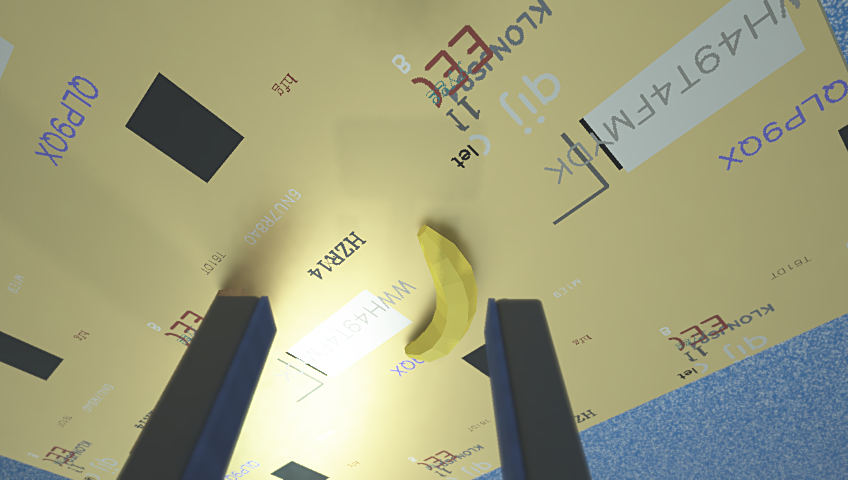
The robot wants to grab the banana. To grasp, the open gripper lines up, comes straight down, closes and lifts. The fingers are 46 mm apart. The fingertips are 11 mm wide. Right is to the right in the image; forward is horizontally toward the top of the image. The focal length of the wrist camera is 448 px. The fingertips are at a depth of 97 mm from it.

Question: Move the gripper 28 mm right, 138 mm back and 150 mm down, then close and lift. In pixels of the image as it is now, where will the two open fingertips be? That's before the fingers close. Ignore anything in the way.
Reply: (419, 295) and (488, 296)

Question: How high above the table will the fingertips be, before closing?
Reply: 9 mm

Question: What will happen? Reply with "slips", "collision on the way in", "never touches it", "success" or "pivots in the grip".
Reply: success
